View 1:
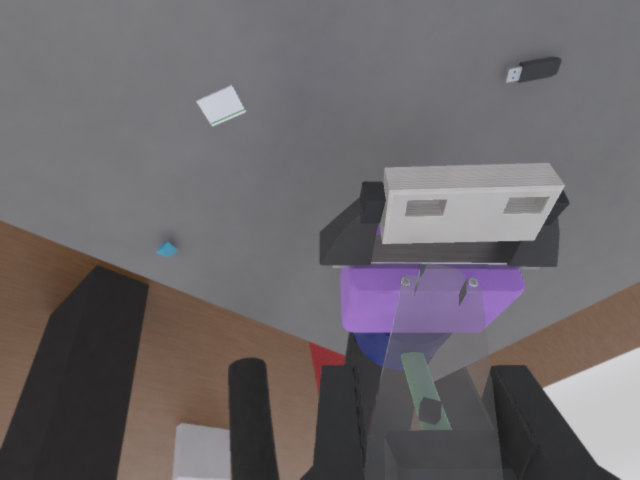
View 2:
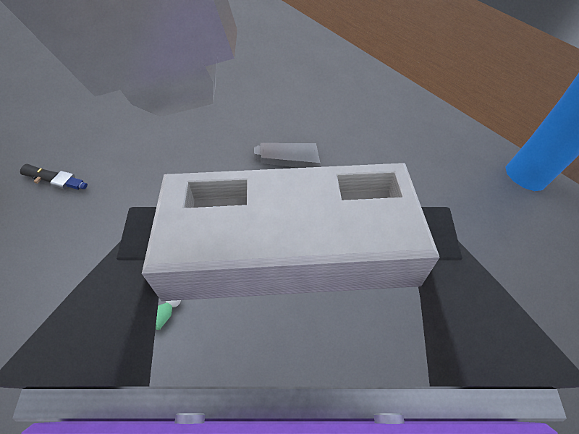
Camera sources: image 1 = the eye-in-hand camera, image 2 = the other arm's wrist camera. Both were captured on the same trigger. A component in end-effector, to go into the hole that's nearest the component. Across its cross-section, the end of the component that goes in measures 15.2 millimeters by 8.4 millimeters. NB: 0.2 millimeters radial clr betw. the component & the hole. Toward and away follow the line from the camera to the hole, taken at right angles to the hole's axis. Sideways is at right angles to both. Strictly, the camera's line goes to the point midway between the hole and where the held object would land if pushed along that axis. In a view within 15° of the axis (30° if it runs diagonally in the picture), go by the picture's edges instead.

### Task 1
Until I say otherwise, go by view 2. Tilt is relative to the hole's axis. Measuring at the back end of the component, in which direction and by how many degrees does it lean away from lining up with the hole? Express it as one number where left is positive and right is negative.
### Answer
+14.8°
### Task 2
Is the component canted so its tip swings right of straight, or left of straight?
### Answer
Right
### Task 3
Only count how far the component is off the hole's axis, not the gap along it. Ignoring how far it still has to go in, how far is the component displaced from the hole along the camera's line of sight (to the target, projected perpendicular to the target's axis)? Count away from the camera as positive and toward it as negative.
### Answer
-2.9 mm
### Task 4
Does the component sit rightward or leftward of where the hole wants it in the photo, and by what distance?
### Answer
Leftward, 0.7 mm
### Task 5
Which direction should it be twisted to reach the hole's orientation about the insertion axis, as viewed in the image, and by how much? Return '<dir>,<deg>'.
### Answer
counterclockwise,2.0
